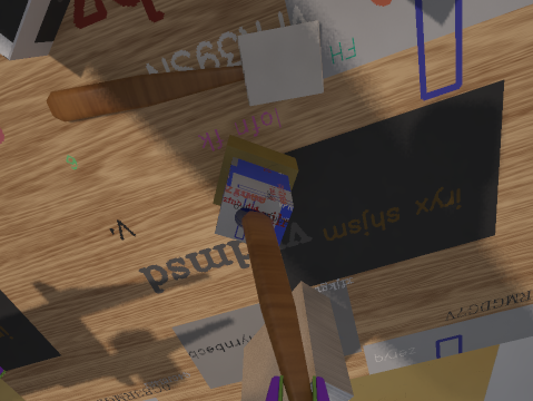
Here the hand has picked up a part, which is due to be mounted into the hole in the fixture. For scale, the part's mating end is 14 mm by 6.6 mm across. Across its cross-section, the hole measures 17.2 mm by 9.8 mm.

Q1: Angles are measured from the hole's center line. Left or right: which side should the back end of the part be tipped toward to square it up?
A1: Left

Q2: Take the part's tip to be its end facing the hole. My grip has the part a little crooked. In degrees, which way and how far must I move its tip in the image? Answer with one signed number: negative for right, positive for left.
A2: -11°

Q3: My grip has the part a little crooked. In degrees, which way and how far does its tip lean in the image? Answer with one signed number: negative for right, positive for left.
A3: 11°

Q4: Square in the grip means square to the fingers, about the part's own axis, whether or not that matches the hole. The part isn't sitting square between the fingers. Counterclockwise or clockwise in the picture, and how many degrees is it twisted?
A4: Clockwise, 22°

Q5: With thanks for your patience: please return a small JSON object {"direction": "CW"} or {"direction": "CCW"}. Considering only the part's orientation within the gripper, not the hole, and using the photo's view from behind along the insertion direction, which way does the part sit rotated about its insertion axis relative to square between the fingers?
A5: {"direction": "CW"}

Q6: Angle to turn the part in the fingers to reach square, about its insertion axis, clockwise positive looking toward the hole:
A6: -22°

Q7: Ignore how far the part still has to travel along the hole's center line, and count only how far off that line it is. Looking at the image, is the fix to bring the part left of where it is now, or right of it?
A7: The fix is to bring it left.

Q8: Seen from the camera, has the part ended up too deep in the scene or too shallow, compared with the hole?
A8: Too shallow

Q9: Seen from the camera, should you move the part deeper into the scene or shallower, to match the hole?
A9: Deeper

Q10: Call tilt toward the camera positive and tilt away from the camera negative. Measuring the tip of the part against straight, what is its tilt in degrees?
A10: +20°

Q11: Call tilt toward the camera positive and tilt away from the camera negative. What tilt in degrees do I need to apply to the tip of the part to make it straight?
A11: -20°
